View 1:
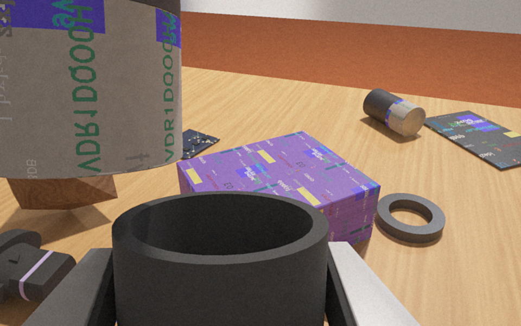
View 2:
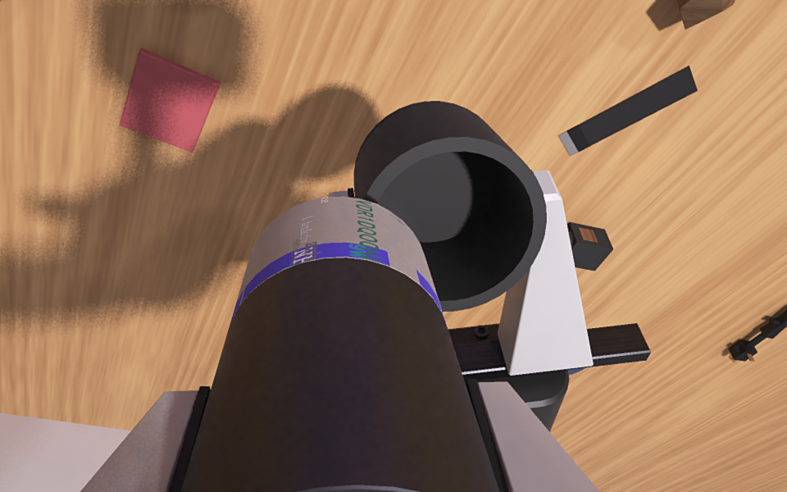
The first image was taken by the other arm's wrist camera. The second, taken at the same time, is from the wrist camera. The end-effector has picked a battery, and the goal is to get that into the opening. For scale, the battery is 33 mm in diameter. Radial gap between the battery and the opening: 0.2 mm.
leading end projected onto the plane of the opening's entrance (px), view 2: [338, 251]

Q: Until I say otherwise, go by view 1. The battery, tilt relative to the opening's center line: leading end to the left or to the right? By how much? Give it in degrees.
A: 0°

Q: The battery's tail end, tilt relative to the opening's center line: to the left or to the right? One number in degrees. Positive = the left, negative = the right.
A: 0
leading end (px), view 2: [338, 279]
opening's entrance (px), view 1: [223, 217]
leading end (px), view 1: [83, 158]
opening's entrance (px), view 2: [453, 230]
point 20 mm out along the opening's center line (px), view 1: [223, 109]
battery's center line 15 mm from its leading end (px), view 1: [78, 67]
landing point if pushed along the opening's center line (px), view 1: [88, 223]
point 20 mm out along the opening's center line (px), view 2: [474, 279]
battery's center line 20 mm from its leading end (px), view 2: [339, 343]
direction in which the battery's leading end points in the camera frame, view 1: [-0.02, 0.98, 0.18]
